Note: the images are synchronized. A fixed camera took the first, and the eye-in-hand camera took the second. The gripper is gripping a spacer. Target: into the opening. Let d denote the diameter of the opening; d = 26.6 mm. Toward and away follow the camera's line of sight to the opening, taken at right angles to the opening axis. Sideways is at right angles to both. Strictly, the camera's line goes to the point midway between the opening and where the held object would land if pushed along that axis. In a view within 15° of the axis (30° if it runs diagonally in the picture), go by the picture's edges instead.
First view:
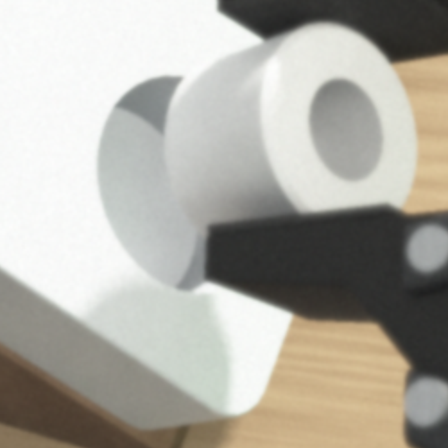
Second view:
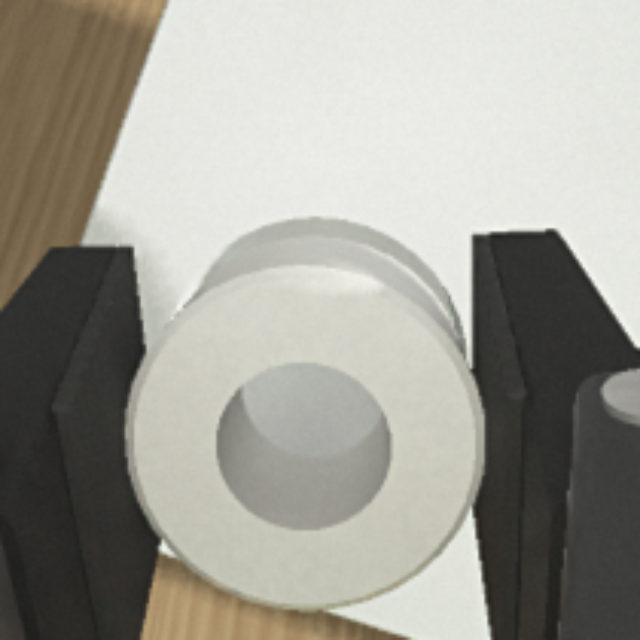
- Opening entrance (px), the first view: (188,183)
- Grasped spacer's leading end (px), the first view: (244,159)
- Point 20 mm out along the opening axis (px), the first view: (293,148)
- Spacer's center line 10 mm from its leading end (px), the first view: (303,142)
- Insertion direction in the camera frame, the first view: [-0.64, 0.07, 0.76]
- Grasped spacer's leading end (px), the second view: (314,386)
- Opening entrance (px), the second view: (316,369)
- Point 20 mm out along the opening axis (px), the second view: (305,416)
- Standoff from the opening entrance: 11.9 mm
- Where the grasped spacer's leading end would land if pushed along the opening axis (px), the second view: (319,361)
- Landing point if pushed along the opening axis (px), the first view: (183,179)
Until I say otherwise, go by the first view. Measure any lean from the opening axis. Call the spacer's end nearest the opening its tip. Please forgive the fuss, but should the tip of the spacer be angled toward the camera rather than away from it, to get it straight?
No
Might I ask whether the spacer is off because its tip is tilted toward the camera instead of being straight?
Yes
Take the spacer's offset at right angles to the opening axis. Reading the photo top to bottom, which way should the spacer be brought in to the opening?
Toward the bottom
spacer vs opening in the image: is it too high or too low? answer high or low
high
